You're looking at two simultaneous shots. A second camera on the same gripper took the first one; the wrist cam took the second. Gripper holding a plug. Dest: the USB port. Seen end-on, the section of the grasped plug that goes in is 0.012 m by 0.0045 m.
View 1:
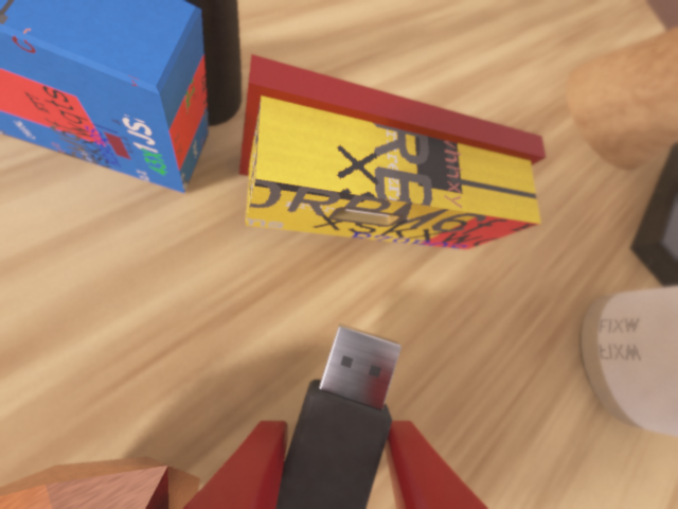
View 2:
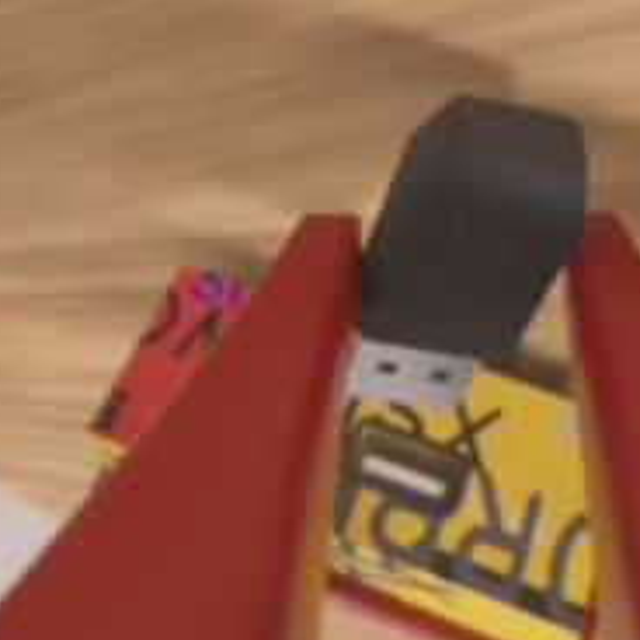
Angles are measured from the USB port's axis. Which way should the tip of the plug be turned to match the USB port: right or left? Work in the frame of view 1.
Left

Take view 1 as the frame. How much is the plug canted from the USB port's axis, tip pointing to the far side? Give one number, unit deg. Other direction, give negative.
-8

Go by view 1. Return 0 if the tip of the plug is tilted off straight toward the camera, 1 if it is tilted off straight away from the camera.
0

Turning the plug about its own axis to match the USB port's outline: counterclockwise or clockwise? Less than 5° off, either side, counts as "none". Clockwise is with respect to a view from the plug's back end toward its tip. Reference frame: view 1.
Clockwise

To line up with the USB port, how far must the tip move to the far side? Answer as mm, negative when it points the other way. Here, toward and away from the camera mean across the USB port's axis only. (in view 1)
0
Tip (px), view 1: (369, 333)
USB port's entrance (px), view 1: (366, 217)
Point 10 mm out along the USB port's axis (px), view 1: (367, 264)
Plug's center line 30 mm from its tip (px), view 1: (320, 494)
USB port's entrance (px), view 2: (405, 465)
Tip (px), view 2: (397, 382)
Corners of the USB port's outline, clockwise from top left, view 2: (364, 423), (464, 462), (449, 509), (346, 469)
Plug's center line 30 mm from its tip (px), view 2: (492, 188)
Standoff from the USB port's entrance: 23 mm
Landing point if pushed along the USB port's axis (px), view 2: (406, 465)
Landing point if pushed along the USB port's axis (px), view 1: (366, 217)
